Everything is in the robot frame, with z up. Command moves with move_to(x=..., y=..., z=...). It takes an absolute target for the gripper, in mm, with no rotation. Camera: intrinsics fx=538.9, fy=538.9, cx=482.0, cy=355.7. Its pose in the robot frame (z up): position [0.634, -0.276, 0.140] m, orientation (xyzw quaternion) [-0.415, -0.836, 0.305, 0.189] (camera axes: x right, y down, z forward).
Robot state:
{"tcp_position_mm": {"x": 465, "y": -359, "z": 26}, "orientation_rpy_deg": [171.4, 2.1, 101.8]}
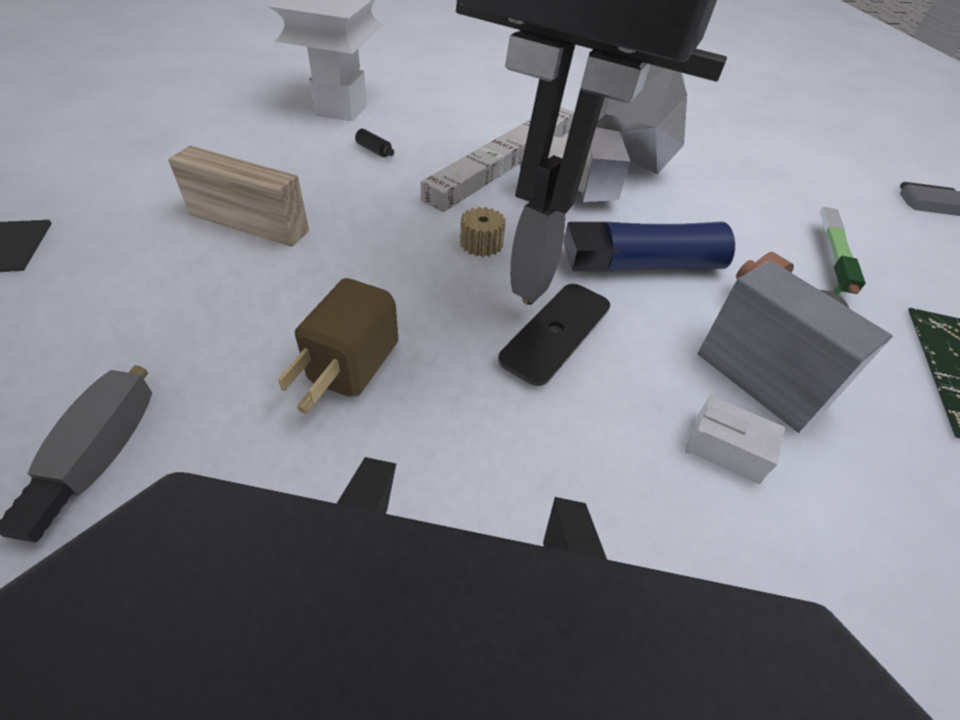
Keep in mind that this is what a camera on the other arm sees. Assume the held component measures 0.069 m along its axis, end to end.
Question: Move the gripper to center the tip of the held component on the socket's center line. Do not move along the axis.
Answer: move_to(x=467, y=-342, z=26)
